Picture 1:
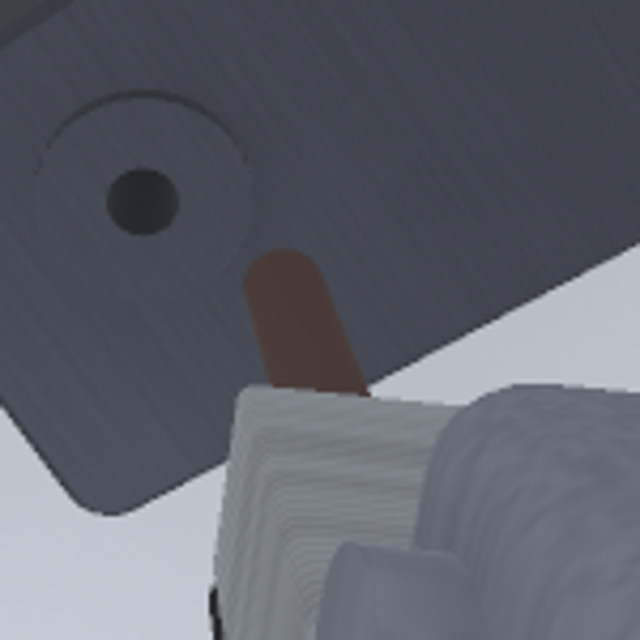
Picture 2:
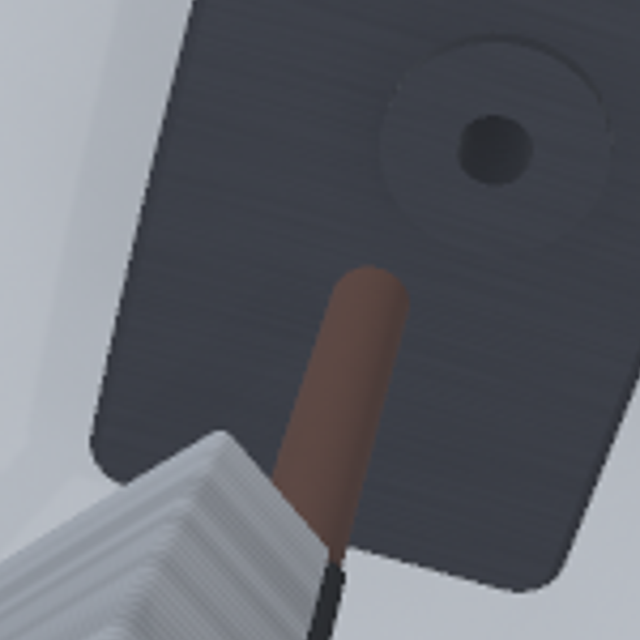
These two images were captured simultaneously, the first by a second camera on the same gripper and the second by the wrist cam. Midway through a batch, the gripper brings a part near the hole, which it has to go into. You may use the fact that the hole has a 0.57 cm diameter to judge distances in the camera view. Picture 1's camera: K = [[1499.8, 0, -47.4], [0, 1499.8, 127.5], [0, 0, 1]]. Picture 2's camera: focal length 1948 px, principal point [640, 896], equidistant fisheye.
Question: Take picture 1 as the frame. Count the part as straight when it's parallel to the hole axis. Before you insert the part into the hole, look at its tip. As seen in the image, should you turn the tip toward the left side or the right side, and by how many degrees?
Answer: The right side, 3 degrees

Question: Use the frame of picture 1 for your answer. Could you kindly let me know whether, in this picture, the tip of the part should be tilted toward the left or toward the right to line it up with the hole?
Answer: The tip should be tilted toward the right.

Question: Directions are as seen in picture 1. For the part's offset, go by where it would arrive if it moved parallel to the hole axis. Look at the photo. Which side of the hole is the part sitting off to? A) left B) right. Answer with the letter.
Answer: B

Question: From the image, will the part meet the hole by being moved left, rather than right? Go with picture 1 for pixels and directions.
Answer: Yes

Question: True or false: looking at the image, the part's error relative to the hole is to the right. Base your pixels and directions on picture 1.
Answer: True
